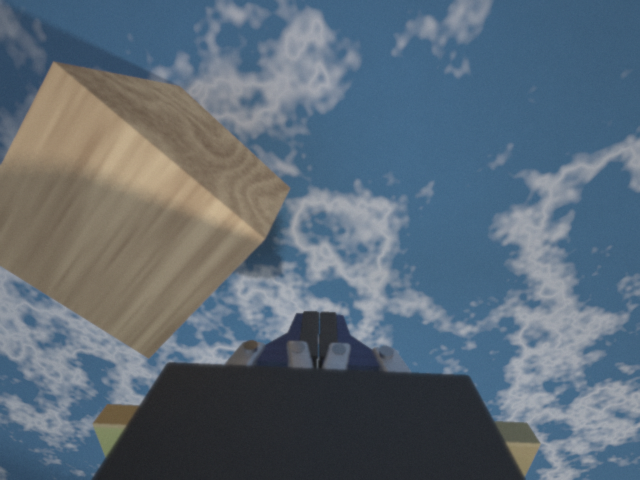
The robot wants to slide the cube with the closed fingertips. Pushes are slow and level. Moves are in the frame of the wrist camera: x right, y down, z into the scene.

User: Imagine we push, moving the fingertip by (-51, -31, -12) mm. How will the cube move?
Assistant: It slides, and turns clockwise by about 45° (seen from above).

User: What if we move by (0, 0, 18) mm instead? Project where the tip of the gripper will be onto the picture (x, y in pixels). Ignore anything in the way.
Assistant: (319, 313)

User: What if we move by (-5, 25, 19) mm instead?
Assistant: (307, 367)
